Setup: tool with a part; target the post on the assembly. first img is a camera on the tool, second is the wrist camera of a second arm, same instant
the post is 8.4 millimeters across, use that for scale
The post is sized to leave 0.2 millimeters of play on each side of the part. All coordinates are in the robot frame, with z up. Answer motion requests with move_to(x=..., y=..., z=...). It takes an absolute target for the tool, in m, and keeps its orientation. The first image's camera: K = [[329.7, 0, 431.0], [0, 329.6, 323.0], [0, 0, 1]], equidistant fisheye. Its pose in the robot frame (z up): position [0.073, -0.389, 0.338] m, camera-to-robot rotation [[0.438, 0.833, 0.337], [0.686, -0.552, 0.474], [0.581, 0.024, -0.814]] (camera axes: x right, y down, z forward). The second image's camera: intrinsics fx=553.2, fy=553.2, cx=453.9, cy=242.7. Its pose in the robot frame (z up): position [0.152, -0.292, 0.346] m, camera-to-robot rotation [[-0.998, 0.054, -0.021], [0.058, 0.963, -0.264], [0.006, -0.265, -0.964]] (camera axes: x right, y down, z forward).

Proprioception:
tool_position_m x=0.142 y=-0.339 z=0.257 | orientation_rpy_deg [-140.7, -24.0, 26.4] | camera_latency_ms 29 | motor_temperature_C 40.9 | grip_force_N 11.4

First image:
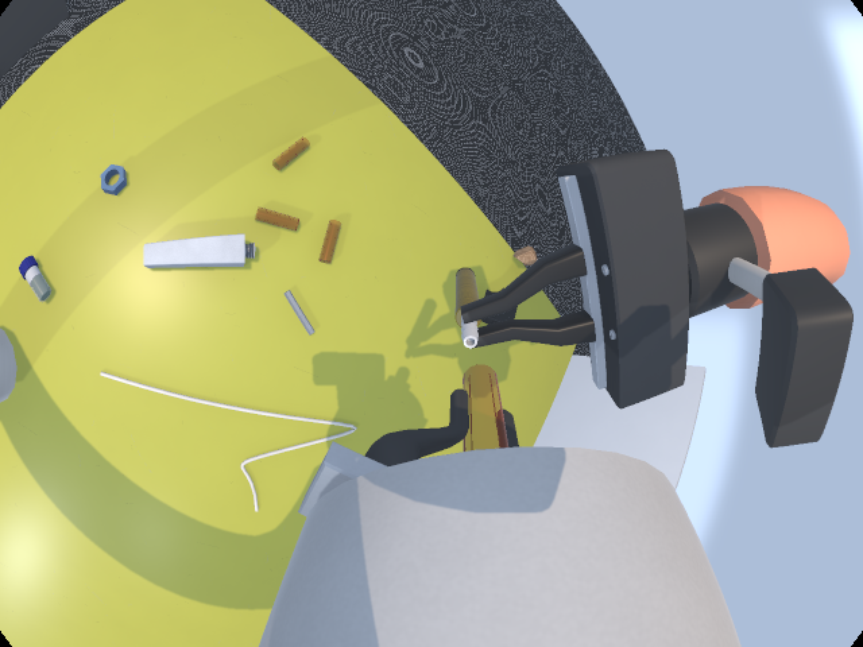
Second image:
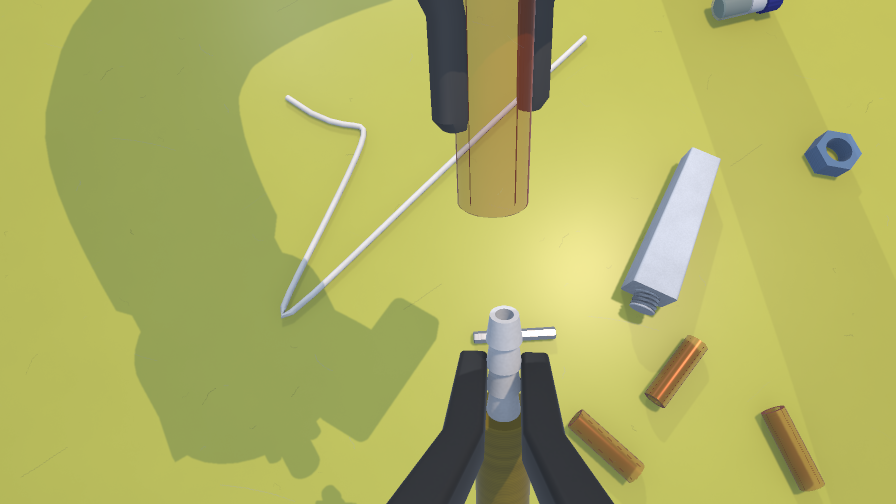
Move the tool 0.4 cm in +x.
move_to(x=0.146, y=-0.339, z=0.257)
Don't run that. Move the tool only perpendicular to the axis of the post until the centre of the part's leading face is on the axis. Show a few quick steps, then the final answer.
Now at x=0.142 y=-0.339 z=0.257
Move by x=-0.003 y=-0.001 z=-0.001
x: 0.142 - 0.003 = 0.139
y: -0.339 - 0.001 = -0.340
z: 0.257 - 0.001 = 0.256
Answer: move_to(x=0.139, y=-0.340, z=0.256)
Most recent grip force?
11.4 N
